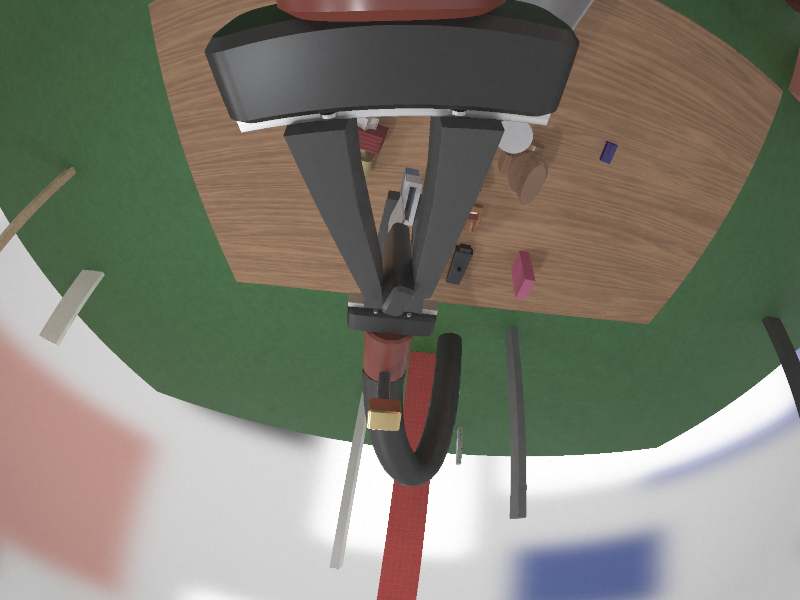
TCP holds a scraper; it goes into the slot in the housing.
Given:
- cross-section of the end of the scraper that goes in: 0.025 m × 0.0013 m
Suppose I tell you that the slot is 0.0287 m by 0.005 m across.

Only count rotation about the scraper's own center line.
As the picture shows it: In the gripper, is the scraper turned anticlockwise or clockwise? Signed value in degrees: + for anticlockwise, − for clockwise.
-25.5
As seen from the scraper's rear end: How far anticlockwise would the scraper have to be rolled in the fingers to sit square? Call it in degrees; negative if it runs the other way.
+25.5
